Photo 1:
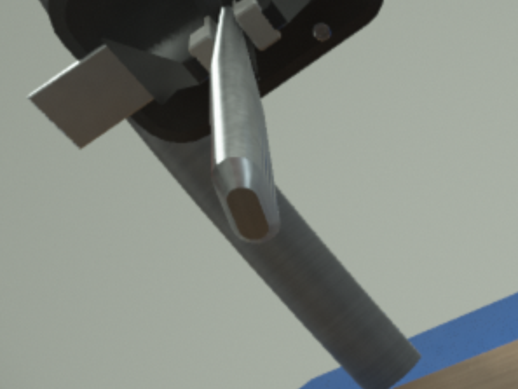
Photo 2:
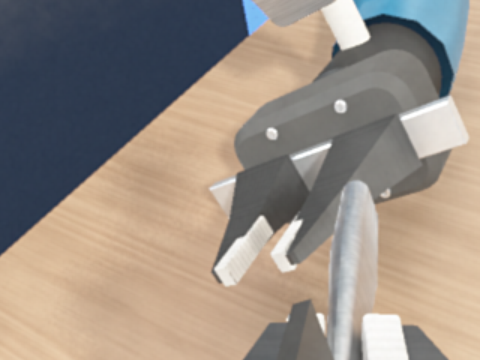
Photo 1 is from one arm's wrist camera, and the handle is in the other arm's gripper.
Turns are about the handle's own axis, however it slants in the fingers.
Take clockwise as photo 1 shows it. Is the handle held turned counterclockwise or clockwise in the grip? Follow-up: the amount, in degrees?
clockwise, 21.0 deg
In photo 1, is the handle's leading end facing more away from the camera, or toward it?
toward
